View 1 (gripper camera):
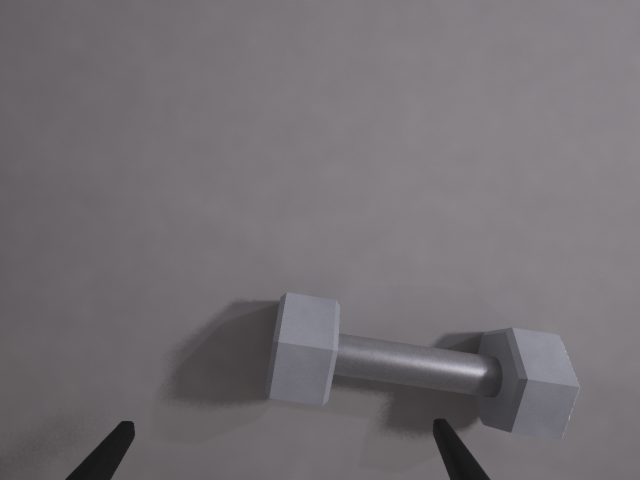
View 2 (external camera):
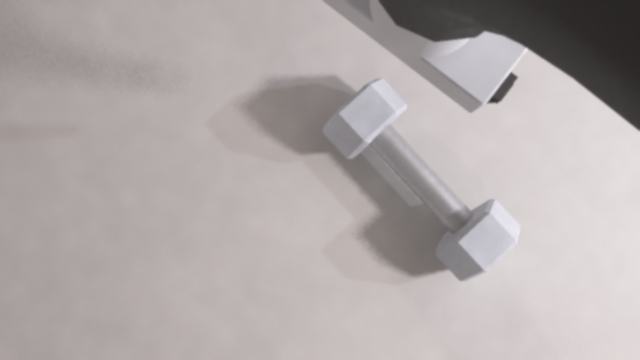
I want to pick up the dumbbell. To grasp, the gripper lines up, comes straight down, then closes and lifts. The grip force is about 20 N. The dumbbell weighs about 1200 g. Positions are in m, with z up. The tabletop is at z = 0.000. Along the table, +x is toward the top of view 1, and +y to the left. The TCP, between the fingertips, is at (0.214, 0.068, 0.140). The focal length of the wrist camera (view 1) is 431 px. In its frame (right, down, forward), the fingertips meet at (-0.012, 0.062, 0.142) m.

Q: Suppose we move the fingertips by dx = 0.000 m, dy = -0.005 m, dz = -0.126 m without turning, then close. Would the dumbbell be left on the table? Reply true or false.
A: true

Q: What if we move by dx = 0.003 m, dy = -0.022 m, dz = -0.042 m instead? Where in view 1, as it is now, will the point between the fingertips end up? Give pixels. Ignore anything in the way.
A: (342, 356)

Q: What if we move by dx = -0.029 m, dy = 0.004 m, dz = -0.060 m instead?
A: (286, 399)

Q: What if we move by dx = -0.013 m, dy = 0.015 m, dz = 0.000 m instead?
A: (240, 461)

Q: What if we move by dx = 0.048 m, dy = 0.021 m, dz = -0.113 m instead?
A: (258, 220)

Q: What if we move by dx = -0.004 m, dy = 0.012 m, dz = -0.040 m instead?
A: (262, 374)

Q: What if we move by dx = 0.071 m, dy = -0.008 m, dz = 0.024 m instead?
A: (306, 233)
